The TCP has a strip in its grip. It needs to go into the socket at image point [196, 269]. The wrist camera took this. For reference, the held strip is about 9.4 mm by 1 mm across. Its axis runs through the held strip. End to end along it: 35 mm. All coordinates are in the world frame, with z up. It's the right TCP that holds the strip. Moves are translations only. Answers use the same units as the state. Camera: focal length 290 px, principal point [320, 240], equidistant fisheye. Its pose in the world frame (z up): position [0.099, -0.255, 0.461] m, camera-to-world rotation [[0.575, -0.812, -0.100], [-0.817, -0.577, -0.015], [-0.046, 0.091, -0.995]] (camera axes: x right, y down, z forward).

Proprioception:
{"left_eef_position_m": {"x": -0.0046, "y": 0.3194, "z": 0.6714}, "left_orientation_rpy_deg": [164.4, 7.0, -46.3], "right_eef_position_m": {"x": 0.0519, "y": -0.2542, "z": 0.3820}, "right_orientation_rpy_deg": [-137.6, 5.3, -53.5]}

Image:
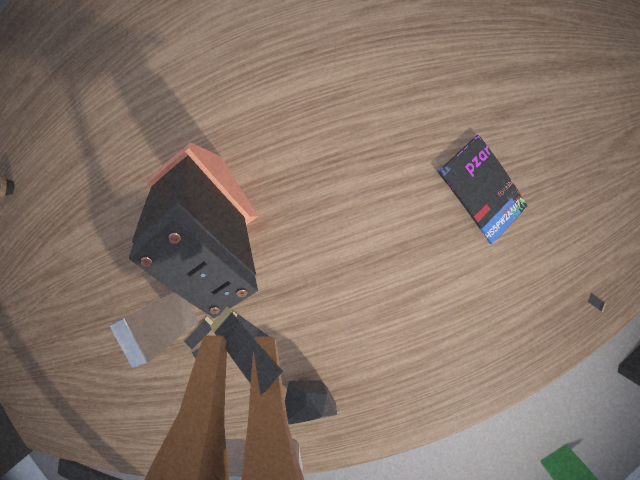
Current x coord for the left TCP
-0.0046
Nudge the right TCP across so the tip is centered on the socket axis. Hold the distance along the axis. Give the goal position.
{"x": 0.0475, "y": -0.2484, "z": 0.3851}
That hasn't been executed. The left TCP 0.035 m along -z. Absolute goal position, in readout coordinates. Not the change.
{"x": -0.0046, "y": 0.3194, "z": 0.6364}
